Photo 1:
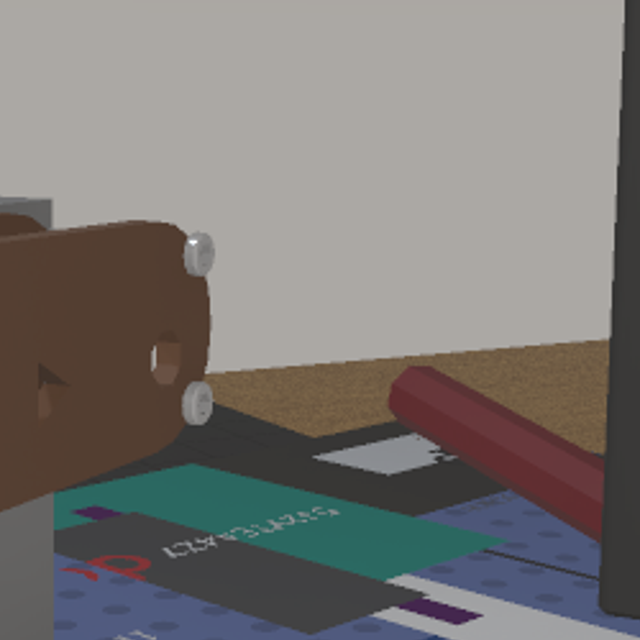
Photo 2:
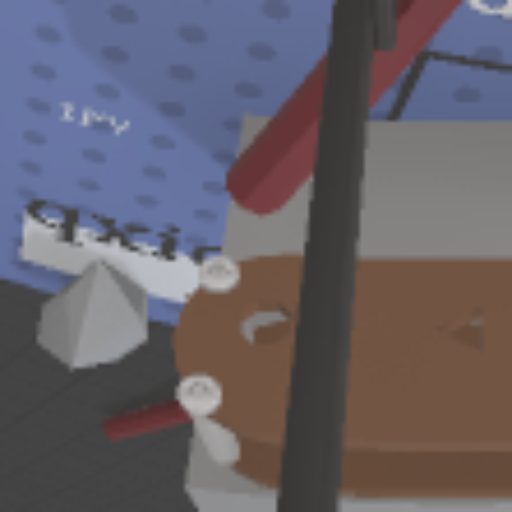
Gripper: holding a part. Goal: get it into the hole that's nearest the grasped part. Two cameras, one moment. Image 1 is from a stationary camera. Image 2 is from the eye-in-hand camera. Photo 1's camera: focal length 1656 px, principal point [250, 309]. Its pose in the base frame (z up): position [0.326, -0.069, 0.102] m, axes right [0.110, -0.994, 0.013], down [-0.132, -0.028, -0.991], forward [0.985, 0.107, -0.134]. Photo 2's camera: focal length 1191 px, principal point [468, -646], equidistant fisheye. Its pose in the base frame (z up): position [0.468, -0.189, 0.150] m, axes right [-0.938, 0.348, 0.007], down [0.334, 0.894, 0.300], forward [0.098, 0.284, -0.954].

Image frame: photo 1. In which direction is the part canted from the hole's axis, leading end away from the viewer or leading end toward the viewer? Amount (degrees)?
31.2 degrees away

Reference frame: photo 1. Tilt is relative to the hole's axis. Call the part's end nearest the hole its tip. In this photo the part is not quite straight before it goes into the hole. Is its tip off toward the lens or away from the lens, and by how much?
Away from the lens, 31.2°

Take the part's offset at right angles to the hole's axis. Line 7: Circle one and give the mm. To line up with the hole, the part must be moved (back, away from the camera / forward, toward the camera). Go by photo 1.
Back, away from the camera, 2.7 mm

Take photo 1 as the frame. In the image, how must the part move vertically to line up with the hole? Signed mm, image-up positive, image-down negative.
+1.4 mm

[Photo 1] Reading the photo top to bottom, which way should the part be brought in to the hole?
Toward the top
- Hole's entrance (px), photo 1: [166, 358]
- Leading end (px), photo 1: [413, 393]
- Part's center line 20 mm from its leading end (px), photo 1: [507, 447]
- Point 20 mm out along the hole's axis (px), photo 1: [292, 371]
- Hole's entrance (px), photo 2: [264, 321]
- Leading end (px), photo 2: [253, 190]
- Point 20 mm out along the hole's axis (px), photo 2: [248, 262]
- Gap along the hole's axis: 39.0 mm
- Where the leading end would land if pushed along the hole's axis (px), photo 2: [284, 318]
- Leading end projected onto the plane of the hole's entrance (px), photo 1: [156, 367]

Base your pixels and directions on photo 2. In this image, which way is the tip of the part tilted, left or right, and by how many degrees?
Left, 34.5 degrees

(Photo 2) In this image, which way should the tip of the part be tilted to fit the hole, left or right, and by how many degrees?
Right, 34.5 degrees
